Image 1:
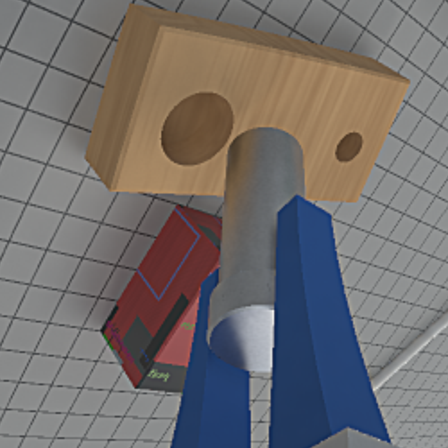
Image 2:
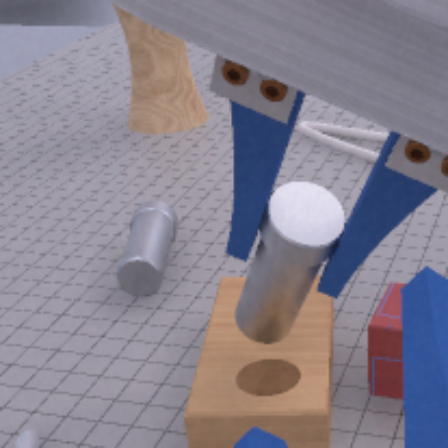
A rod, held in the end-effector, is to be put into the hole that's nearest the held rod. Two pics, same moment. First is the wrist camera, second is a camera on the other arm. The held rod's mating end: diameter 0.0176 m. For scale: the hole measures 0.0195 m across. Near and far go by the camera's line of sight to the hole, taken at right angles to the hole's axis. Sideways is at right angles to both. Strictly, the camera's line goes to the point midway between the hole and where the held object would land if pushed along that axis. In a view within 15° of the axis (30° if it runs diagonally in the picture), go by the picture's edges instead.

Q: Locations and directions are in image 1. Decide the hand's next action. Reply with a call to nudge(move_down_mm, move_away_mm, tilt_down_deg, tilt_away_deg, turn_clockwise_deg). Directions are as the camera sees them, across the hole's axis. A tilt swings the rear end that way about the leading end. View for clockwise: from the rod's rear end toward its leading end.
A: nudge(6.0, -8.6, -29, 16, 0)
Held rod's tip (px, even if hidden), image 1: (265, 154)
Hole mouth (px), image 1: (198, 129)
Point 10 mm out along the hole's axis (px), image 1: (218, 148)
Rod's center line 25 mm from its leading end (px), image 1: (264, 232)
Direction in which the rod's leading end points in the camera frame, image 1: [0.02, -0.73, 0.68]
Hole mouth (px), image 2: (268, 376)
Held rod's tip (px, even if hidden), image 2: (263, 319)
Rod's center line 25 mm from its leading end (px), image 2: (282, 274)
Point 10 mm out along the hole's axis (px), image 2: (265, 348)
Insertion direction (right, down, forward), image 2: [0.04, 0.82, 0.57]
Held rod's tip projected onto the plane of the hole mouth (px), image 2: (267, 357)
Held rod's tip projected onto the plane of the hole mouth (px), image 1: (235, 129)
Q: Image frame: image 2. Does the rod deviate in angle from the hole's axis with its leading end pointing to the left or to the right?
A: Left
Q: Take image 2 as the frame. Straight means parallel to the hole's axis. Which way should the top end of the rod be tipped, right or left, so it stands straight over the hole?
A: It should be tipped left.
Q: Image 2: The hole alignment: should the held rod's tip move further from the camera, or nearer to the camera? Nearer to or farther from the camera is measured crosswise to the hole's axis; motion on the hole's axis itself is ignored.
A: Nearer
